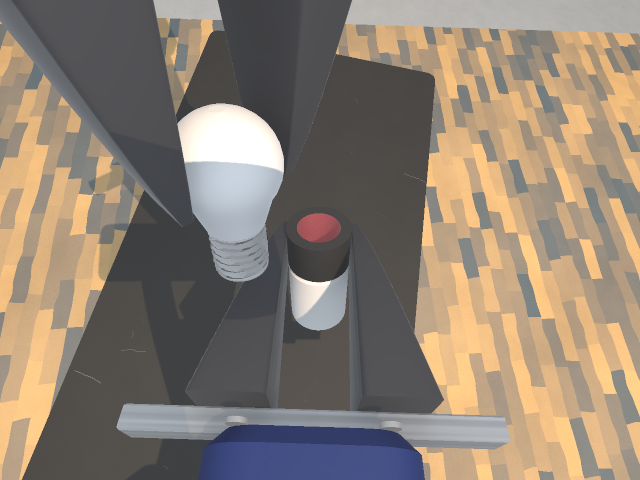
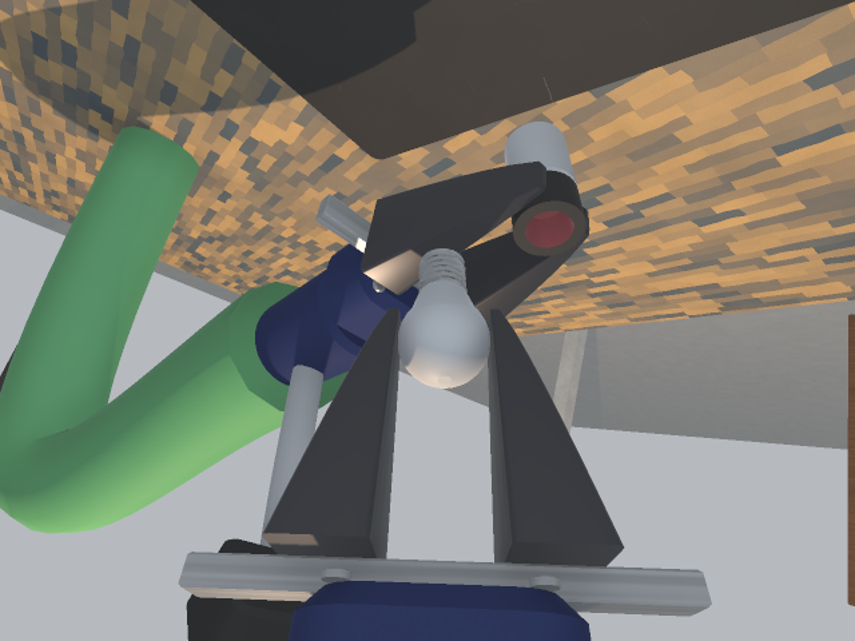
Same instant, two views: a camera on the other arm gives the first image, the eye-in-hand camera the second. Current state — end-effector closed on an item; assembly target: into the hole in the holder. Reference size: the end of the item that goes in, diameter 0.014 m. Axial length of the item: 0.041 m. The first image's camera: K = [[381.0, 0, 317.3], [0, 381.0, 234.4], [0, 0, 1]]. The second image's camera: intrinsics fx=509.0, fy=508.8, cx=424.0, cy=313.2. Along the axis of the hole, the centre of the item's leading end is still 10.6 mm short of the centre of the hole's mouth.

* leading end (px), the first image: (242, 263)
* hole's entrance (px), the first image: (318, 227)
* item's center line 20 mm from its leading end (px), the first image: (232, 200)
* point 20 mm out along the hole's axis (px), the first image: (319, 176)
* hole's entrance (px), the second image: (549, 230)
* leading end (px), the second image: (442, 264)
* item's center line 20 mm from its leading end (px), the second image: (443, 314)
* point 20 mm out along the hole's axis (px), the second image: (557, 277)
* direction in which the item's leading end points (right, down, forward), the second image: [0.01, -0.75, 0.66]
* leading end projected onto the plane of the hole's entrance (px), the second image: (442, 240)
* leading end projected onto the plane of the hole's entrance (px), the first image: (247, 289)

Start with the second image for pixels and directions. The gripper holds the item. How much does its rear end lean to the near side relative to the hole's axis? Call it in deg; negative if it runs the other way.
1

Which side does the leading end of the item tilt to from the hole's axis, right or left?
left

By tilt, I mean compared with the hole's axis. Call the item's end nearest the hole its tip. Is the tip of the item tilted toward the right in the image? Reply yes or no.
no

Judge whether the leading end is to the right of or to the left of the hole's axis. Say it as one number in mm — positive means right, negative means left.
-32.6
